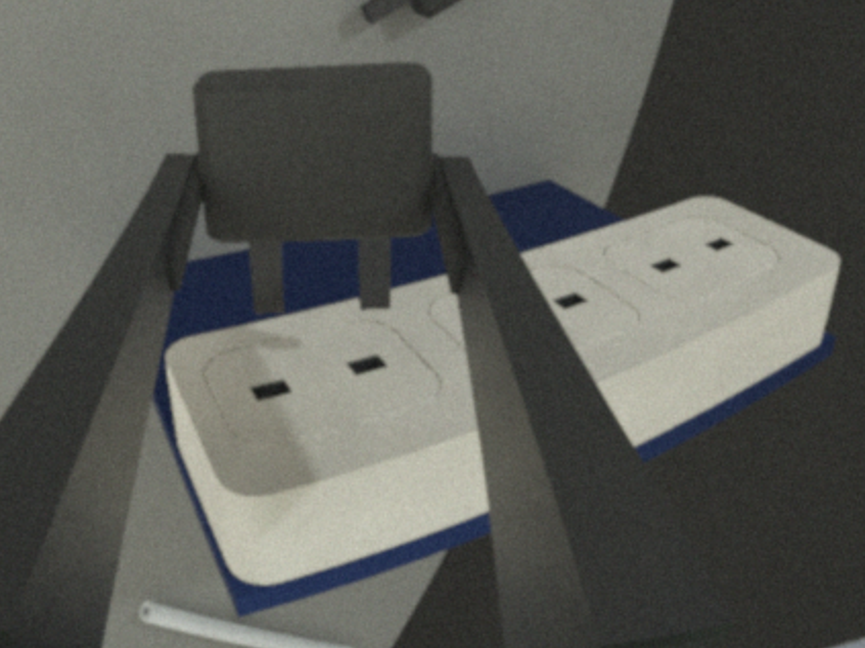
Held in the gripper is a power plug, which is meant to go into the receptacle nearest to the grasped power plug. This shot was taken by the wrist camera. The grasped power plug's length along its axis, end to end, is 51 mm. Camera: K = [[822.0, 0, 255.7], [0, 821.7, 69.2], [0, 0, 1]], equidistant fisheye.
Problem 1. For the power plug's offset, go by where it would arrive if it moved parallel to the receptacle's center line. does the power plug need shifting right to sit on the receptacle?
no
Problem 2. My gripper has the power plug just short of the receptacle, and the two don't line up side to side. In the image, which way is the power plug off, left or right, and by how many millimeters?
Right, 1.1 mm
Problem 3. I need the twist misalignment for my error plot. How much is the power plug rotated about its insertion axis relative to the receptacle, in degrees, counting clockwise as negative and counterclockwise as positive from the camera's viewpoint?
-23°
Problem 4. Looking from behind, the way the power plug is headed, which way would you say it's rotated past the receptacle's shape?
Clockwise.
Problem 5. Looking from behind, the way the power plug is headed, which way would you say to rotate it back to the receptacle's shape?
Counterclockwise.
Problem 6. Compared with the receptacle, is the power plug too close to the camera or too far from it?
Too far
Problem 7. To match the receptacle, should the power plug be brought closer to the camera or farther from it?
Closer
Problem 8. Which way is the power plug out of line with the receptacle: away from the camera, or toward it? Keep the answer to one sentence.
It is out of line away from the camera.
